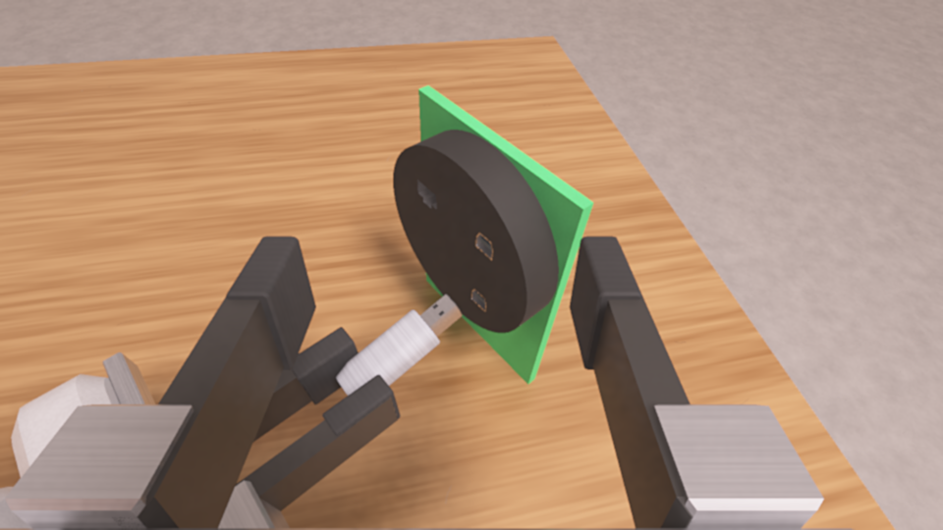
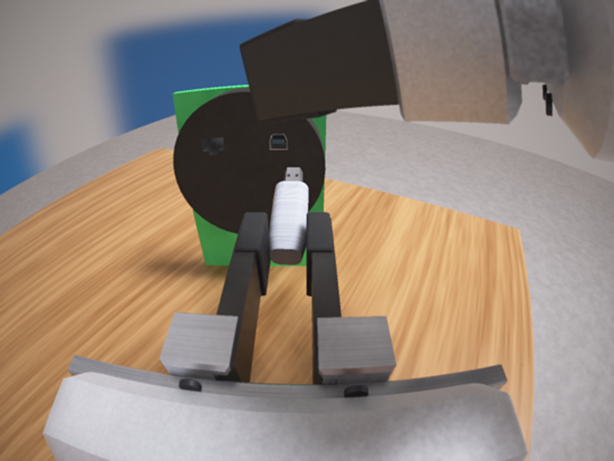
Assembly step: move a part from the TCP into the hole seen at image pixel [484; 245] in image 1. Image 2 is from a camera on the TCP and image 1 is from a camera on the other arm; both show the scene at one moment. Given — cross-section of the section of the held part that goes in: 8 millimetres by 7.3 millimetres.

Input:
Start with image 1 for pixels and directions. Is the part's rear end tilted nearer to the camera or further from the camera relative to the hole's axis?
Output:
further

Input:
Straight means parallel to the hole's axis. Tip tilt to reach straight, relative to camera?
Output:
16° away from the camera.

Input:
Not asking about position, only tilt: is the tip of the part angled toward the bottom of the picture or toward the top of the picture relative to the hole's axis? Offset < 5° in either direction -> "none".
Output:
up

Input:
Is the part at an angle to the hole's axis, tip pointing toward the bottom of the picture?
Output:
no

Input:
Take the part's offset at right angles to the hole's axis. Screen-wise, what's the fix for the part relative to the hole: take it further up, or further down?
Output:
Take it further up on the screen.

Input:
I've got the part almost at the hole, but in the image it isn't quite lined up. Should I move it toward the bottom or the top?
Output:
top

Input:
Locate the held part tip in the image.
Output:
(453, 303)

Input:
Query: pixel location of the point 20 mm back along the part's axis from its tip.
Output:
(408, 340)

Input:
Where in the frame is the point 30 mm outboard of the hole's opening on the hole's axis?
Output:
(418, 286)

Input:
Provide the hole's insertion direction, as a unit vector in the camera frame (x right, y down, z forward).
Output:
[0.76, -0.48, 0.44]

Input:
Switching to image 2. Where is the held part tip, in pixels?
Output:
(293, 173)

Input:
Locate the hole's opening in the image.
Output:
(278, 142)

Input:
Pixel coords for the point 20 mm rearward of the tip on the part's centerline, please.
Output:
(290, 204)

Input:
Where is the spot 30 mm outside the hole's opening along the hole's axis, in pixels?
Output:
(272, 163)

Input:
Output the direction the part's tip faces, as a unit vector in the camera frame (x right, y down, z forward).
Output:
[0.03, -0.78, 0.63]

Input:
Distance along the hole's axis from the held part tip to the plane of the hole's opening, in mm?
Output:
21.3 mm

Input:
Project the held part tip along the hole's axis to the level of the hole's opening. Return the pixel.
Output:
(295, 157)

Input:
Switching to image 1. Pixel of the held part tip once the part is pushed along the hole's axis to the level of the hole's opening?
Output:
(498, 273)

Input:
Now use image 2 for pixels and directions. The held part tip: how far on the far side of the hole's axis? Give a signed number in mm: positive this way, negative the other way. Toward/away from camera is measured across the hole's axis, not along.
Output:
+6.5

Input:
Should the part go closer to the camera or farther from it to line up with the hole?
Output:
Closer
